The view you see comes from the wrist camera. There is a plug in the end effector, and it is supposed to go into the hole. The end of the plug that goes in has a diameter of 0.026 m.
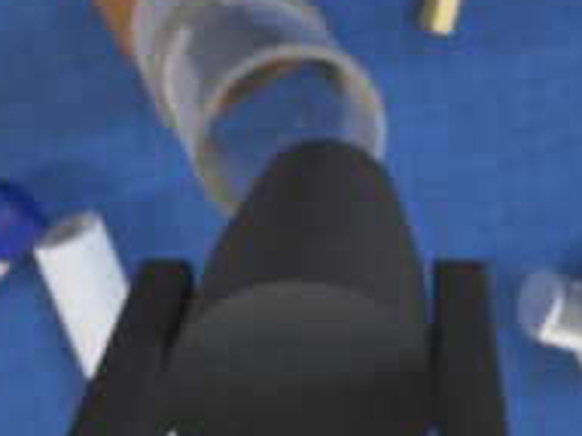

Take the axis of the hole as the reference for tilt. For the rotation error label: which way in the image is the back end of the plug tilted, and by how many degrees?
Left, 19°
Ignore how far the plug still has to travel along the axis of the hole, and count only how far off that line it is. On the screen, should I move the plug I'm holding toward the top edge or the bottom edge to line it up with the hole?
top
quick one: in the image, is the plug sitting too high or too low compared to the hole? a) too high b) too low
b
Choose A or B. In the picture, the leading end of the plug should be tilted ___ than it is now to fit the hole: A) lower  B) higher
A
